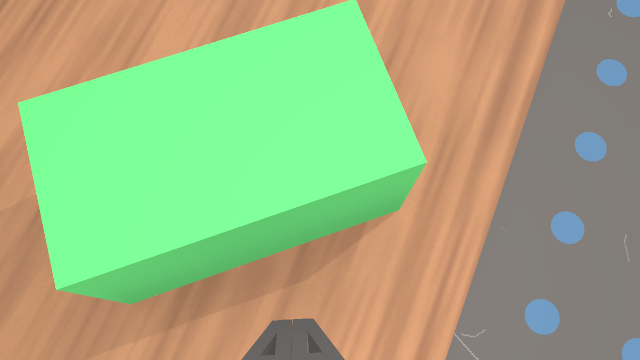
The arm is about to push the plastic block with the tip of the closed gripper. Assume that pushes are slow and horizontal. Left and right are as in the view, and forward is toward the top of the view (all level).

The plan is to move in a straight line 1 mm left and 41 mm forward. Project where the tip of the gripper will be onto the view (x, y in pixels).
[293, 165]

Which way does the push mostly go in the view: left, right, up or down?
up

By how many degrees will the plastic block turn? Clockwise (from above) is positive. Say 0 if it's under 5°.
-17
